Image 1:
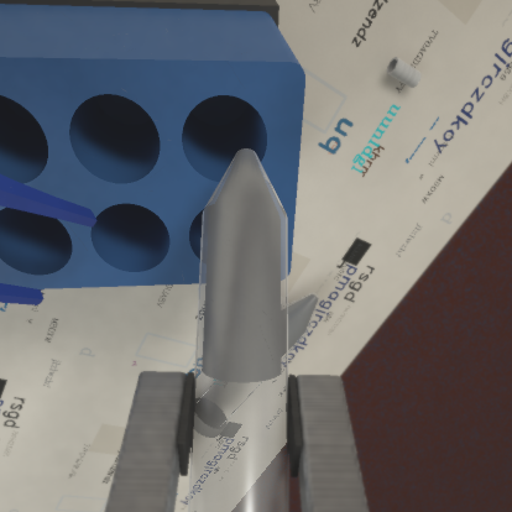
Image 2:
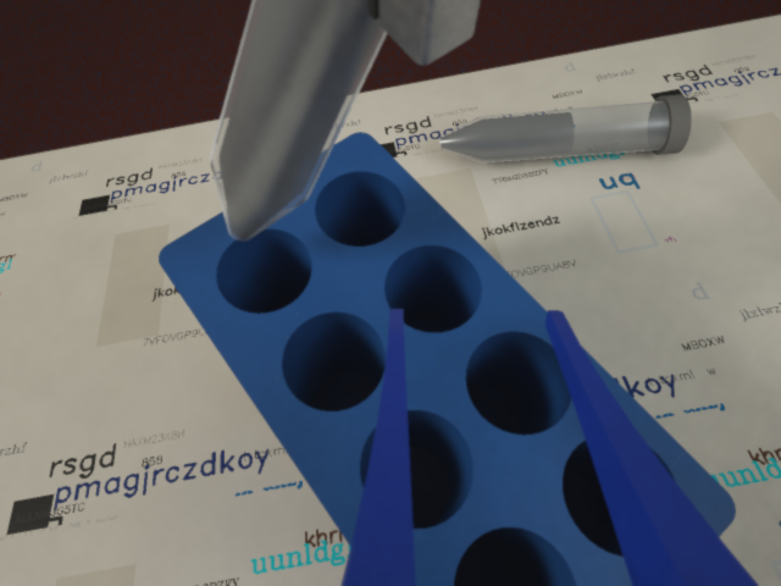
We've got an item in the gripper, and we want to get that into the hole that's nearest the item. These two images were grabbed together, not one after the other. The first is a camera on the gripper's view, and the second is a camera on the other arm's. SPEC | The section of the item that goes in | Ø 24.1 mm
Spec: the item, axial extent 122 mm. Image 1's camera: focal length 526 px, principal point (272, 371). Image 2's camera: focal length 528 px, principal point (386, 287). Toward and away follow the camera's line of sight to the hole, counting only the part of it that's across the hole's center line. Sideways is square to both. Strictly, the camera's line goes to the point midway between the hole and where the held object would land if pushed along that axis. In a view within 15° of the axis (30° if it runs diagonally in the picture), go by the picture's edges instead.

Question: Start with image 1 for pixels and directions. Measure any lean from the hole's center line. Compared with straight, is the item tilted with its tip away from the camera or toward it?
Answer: It's tilted with its tip toward the camera.
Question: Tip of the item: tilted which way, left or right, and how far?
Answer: 10° to the right
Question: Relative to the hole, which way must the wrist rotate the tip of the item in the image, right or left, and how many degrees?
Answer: Left, 10 degrees
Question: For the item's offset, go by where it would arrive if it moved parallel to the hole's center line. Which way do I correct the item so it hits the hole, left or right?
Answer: left
